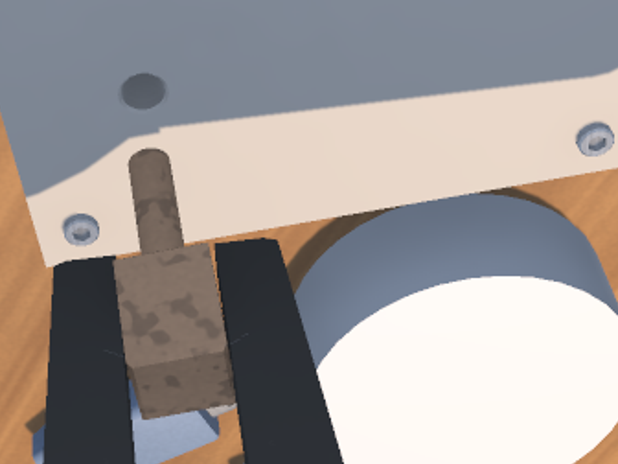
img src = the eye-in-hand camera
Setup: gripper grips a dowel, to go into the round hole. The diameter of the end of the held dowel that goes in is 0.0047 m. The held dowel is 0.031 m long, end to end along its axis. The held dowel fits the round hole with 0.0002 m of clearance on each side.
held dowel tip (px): (148, 160)
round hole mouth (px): (143, 93)
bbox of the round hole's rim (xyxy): [121, 75, 165, 111]
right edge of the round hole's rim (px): (165, 91)
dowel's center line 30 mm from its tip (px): (182, 377)
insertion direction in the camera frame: [-0.07, -0.66, 0.75]
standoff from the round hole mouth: 8 mm
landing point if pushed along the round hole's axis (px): (144, 119)
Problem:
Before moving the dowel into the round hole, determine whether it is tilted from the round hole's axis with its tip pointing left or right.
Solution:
left
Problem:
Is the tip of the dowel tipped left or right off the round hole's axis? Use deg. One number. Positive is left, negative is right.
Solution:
2
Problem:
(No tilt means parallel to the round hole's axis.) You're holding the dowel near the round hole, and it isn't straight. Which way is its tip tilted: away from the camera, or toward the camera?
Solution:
toward
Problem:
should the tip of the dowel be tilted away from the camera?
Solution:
yes
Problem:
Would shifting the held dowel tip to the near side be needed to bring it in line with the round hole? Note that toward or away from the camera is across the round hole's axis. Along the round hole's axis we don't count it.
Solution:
yes
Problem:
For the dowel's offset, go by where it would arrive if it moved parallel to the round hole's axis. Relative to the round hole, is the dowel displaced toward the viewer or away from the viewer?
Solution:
Away from the viewer
